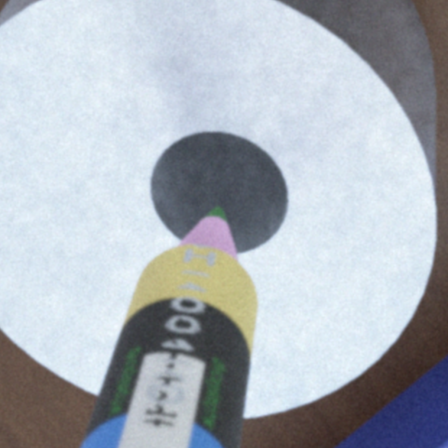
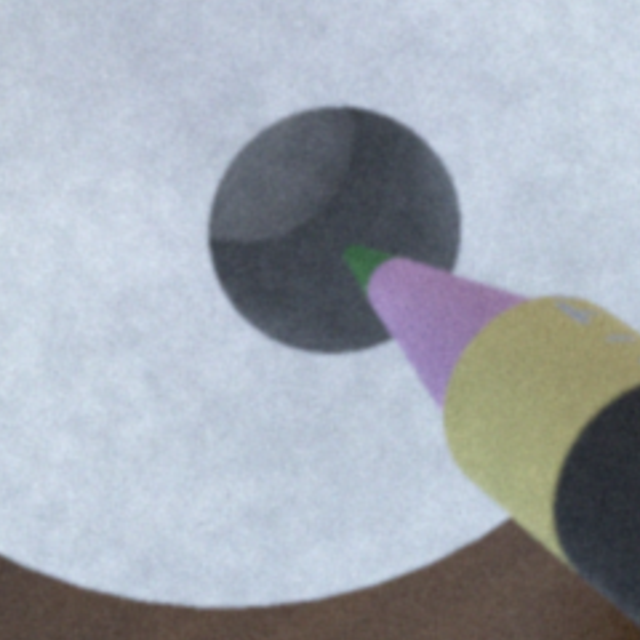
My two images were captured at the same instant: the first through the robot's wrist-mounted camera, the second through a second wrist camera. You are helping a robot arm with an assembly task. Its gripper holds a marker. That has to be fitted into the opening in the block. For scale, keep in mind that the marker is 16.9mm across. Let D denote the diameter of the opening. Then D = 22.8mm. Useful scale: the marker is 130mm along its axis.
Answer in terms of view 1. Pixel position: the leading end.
(218, 212)
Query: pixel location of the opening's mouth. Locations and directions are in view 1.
(219, 195)
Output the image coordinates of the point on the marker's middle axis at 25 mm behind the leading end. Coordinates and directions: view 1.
(203, 273)
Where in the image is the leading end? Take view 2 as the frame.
(353, 253)
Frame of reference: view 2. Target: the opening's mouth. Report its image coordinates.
(338, 232)
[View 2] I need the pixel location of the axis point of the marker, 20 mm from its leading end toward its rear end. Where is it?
(456, 332)
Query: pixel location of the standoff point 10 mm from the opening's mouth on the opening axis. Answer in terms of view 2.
(368, 264)
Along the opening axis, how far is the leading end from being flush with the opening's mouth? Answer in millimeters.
5.3 mm
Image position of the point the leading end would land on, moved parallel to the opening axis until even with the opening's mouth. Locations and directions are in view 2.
(337, 237)
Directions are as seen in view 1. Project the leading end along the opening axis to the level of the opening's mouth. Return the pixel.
(222, 195)
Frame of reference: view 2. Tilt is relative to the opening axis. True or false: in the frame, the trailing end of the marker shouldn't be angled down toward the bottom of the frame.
True
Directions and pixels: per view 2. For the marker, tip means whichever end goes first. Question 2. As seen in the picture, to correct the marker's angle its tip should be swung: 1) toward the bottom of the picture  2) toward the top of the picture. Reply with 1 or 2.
1
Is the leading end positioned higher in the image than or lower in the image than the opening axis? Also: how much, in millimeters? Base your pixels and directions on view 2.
Lower, 0.4 mm
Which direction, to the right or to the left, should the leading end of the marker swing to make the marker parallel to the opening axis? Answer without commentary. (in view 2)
Right
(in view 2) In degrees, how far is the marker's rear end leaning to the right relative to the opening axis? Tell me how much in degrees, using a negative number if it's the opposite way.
9
